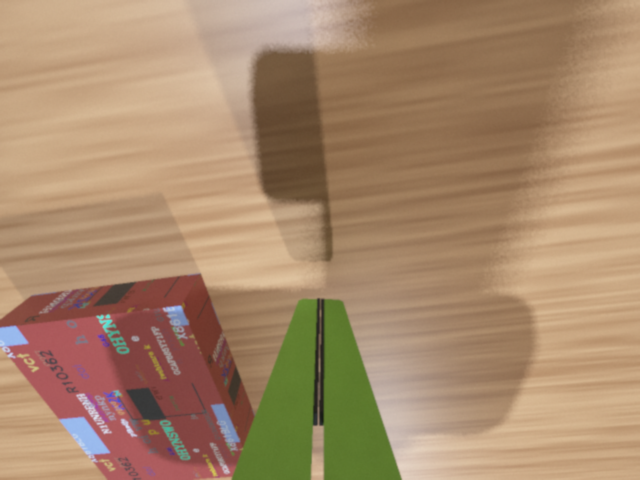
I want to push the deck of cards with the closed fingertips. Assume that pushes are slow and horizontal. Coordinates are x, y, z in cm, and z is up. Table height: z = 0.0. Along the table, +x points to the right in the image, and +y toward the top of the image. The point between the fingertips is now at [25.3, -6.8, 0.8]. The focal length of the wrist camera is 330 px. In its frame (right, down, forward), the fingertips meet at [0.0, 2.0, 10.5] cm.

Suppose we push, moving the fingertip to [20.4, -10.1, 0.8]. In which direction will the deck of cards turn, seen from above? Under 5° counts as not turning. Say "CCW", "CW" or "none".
none
